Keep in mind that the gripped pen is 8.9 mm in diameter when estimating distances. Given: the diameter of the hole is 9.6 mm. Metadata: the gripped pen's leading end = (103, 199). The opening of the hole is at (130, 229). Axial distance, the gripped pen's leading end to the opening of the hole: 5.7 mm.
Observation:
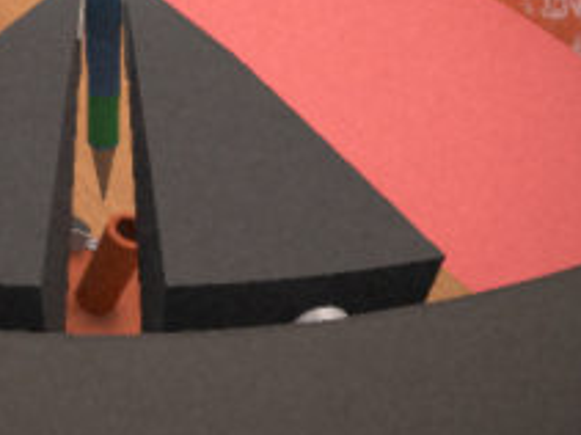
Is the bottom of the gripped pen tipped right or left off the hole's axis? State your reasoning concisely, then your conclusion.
Bottom at (103, 199)
50 mm back along its center line: (103, 45)
If it were straight, that would be at (160, 62)
The difference has a component of 59.9 px left
At about 4.01 px/mm, that's 59.9 / 4.01 = 14.9 mm
Its top leans asin(14.9 / 50) = 17° that way, so its bottom points right
So: right

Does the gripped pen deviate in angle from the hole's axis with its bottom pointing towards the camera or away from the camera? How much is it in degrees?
1° towards

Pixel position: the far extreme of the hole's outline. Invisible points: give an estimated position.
(134, 219)

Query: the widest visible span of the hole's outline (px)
32

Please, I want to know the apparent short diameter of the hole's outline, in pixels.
23

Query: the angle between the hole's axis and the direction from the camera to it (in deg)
45

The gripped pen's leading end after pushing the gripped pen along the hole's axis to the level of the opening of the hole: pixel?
(98, 212)
